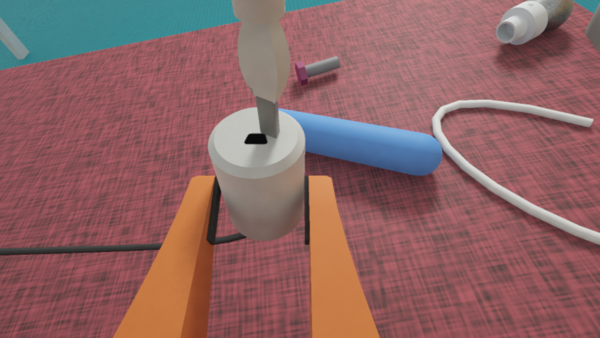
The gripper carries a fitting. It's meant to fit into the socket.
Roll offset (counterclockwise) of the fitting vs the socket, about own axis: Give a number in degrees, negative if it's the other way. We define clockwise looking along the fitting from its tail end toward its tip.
-29
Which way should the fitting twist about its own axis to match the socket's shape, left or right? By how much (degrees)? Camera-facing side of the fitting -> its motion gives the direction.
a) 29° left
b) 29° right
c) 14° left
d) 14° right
b
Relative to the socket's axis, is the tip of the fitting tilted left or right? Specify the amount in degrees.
0°
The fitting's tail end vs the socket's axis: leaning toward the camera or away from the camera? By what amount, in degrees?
0°
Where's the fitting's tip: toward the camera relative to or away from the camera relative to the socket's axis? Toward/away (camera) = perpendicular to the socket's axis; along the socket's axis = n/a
away
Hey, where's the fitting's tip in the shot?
[271, 132]
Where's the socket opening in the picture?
[256, 138]
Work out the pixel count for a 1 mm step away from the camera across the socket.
2.8
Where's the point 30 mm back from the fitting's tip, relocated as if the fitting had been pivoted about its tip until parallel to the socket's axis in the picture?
[260, 21]
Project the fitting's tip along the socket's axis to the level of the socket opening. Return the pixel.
[271, 132]
